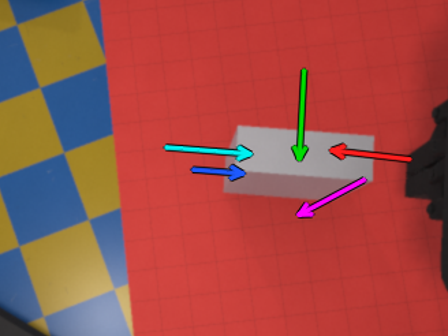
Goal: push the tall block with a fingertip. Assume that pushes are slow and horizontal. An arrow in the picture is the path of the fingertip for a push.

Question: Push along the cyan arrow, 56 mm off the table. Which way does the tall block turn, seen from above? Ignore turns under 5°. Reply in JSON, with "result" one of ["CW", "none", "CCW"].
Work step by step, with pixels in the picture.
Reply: The push goes from (166, 147) to (249, 153).
In the picture, it goes mostly right.
The center of mass is at (290, 167). Projected to the push's height, it's at (300, 156).
The push's line passes through the center of mass.
Pushing right, through the center of mass, slides it with almost no turn.
Answer: {"result": "none"}
